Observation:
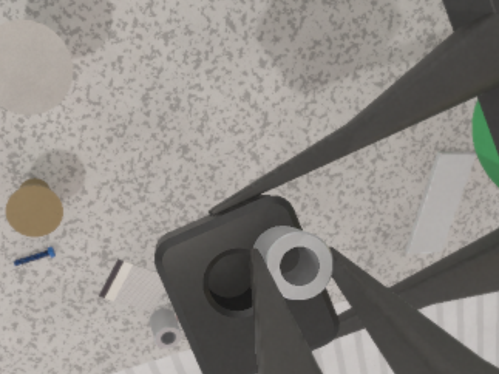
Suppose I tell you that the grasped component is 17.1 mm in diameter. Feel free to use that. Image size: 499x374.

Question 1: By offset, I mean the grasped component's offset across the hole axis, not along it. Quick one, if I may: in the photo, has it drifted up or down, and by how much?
Up, 9.3 mm
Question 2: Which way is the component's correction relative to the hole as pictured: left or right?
Left
